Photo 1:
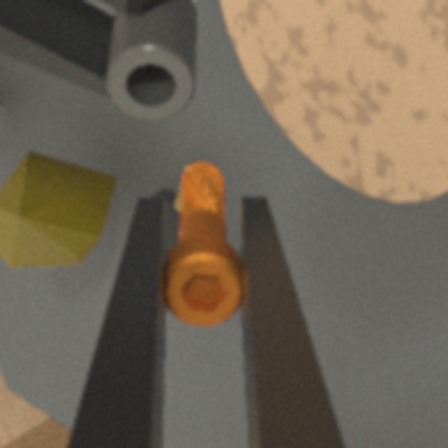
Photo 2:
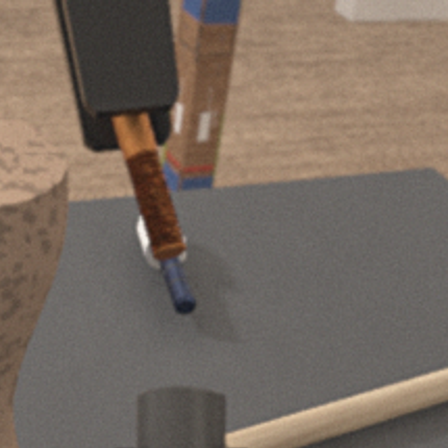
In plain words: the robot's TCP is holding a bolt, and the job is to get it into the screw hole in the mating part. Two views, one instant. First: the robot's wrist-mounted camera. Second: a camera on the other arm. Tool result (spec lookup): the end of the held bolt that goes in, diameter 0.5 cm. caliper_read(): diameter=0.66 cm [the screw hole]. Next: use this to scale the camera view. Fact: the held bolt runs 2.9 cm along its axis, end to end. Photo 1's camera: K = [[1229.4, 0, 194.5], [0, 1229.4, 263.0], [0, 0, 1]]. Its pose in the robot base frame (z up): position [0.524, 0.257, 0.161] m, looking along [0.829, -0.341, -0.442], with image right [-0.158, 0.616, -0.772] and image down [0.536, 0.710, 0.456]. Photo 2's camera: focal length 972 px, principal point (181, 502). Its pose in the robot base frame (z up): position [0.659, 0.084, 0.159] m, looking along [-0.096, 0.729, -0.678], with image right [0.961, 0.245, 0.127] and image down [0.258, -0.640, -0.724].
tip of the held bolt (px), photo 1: (202, 181)
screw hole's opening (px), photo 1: (150, 85)
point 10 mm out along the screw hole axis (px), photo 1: (147, 130)
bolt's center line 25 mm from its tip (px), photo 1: (203, 275)
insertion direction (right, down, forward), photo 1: [0.02, -0.66, 0.75]
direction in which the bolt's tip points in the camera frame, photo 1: [0.00, -0.43, 0.91]
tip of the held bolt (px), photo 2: (169, 253)
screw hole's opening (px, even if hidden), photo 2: (181, 395)
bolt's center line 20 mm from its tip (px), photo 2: (130, 119)
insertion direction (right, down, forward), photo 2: [0.00, 0.99, -0.11]
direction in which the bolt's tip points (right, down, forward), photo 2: [0.28, 0.96, -0.09]
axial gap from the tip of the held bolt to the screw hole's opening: 21 mm
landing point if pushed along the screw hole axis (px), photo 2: (169, 406)
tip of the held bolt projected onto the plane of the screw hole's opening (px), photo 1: (205, 80)

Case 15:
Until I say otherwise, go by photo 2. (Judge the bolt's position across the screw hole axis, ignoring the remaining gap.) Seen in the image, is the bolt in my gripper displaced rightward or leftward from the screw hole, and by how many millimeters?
Leftward, 2 mm

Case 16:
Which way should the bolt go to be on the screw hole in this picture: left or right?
right

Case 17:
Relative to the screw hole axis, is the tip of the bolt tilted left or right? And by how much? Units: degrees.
right, 16°

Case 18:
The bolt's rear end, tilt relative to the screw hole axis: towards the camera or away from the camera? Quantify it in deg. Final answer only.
towards, 1°

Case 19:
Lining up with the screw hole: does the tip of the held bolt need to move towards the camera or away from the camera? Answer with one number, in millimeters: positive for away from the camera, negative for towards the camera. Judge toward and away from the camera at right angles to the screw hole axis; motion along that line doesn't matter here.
-7

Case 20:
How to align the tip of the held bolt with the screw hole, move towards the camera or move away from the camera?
towards
